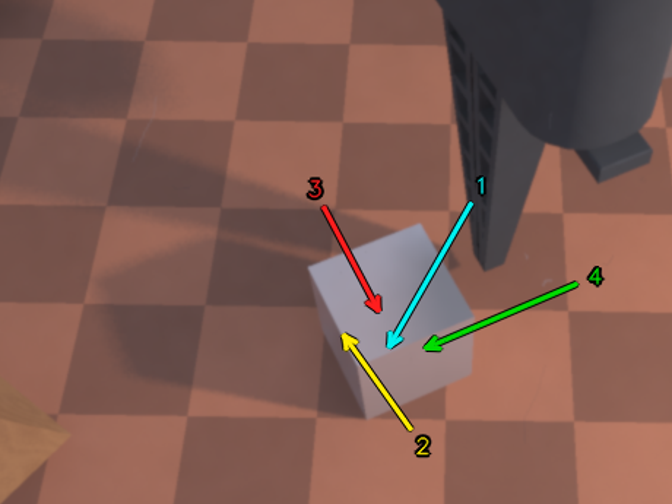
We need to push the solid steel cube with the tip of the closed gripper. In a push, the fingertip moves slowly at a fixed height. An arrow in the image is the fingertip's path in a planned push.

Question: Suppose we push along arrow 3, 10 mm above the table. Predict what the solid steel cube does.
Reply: It slides along with almost no turn.
